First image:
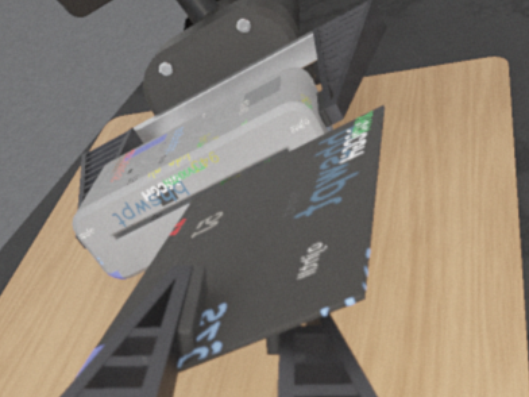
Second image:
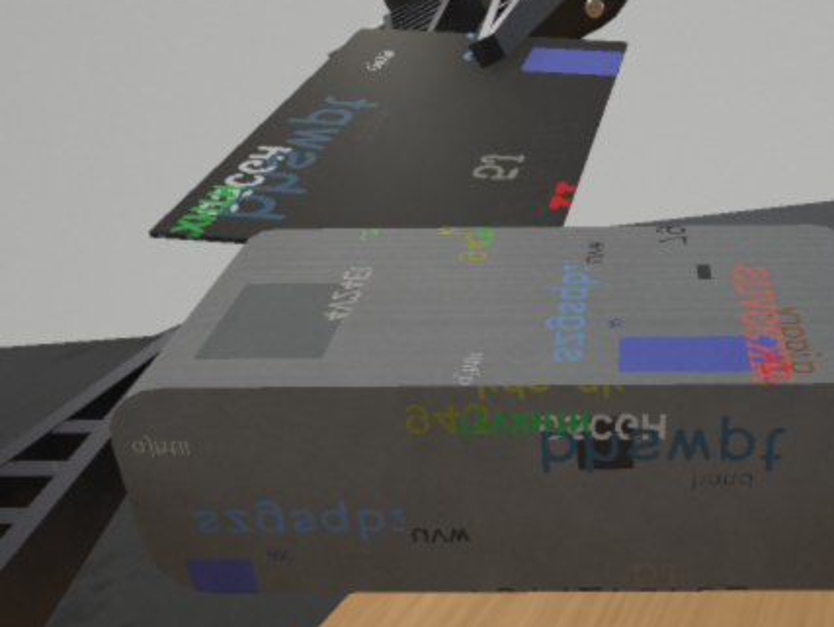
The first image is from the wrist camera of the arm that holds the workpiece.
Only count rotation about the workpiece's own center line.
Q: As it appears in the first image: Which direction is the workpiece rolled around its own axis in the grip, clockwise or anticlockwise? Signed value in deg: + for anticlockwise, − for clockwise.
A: +28.0
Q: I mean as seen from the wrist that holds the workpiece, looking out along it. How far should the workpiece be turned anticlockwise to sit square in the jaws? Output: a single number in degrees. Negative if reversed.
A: -28.0
